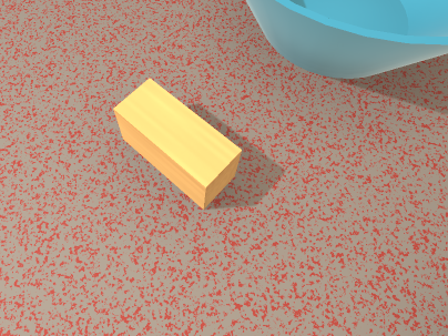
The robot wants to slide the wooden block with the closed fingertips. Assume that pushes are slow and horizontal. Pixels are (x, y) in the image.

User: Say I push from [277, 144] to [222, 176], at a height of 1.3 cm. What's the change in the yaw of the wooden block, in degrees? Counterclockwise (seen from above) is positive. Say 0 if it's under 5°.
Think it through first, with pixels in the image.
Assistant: In the image, it goes mostly left.
The center of mass is at [176, 144].
The push's line passes below the center of mass.
Pushing left, below the center of mass, turns it clockwise.
Answer: -24
